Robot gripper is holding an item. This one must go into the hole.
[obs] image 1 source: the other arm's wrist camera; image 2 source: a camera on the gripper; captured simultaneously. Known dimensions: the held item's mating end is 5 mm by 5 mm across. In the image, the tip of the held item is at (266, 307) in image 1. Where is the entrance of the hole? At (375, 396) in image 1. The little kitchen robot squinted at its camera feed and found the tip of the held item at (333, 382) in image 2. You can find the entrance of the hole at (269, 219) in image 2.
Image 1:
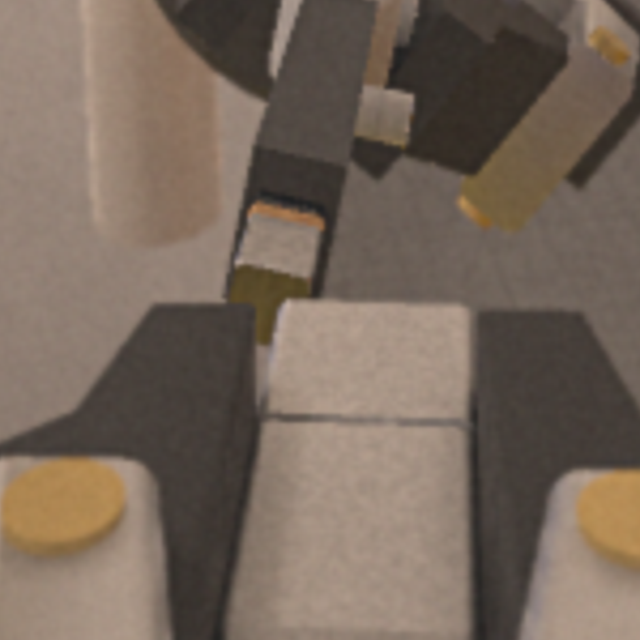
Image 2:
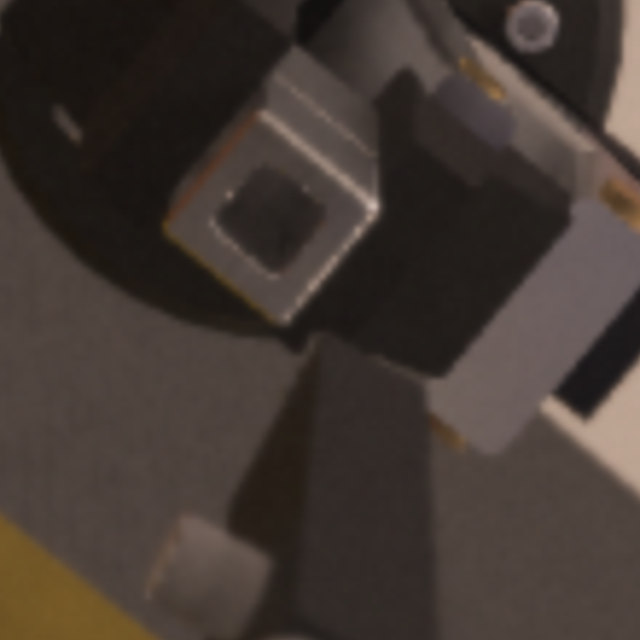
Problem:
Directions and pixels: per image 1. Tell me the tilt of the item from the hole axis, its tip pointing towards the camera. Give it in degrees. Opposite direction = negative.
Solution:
-1
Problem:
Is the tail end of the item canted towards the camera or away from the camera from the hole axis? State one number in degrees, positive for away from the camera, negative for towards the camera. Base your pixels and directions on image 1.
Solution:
-1
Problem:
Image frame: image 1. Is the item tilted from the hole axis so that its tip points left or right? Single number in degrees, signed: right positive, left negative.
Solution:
-1
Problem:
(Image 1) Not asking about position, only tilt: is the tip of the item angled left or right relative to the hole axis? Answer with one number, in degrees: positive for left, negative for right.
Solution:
+1
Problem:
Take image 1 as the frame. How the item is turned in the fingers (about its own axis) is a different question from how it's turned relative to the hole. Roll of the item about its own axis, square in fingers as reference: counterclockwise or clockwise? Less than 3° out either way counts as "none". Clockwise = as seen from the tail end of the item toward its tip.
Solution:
Clockwise
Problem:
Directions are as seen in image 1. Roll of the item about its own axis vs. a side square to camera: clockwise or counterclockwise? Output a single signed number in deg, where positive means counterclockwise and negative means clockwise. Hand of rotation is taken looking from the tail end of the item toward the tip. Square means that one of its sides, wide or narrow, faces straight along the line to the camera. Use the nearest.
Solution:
-3
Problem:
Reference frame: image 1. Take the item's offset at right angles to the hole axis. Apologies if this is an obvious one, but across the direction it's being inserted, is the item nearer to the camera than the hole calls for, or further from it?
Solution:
further
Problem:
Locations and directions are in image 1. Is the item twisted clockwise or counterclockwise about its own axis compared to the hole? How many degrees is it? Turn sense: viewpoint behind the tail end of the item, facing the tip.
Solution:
Counterclockwise, 11°
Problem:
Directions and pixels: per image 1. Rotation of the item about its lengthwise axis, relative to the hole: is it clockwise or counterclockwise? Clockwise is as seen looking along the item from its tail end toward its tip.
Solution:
Counterclockwise
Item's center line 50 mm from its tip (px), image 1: (339, 15)
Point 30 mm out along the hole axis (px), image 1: (394, 149)
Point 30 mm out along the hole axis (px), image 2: (240, 403)
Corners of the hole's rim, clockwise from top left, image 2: (263, 158), (331, 213), (275, 280), (208, 224)
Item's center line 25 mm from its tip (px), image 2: (318, 578)
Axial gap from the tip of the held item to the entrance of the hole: 11.8 mm
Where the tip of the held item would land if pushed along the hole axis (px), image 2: (337, 311)
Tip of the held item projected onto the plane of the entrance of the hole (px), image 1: (239, 426)
